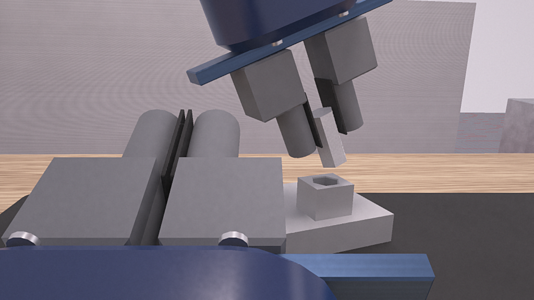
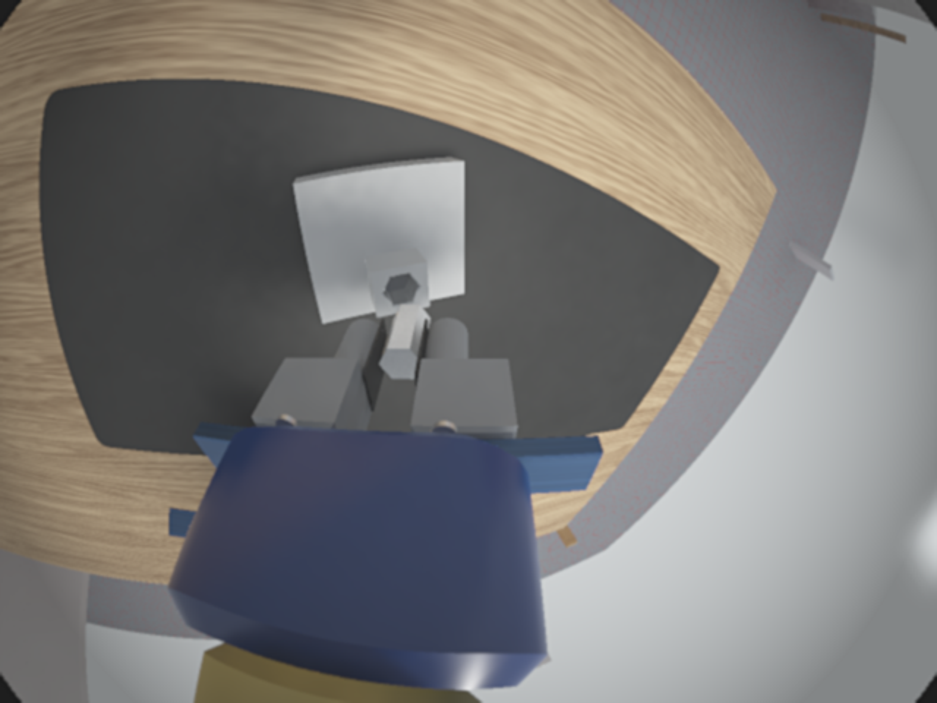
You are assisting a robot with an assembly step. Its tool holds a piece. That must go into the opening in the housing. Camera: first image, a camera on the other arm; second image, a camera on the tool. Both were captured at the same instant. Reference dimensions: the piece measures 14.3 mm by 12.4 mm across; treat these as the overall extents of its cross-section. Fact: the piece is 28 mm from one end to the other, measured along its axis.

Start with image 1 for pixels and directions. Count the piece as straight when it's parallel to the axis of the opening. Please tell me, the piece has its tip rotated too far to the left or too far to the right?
Too far to the right.

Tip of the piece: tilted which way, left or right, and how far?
19° to the right

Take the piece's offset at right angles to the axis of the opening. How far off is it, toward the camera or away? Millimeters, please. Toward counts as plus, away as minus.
+5 mm

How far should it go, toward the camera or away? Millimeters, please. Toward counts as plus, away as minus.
-5 mm

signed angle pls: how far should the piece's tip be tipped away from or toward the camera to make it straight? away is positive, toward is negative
-12°

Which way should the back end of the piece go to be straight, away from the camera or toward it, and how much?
Away from the camera, 12 degrees.
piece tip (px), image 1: (334, 161)
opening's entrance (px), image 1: (325, 180)
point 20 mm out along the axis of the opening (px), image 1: (327, 144)
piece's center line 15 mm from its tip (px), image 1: (326, 135)
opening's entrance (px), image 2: (401, 290)
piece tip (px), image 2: (411, 318)
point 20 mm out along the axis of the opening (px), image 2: (413, 314)
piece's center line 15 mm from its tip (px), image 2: (406, 340)
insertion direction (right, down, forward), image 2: [-0.38, -0.57, 0.73]
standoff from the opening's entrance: 13 mm
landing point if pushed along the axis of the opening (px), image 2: (404, 303)
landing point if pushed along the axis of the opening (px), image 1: (332, 184)

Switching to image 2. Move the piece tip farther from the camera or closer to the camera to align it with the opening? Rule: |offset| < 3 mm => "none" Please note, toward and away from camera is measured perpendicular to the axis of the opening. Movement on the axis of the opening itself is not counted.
closer

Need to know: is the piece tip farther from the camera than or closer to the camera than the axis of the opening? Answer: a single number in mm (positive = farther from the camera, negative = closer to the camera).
+6
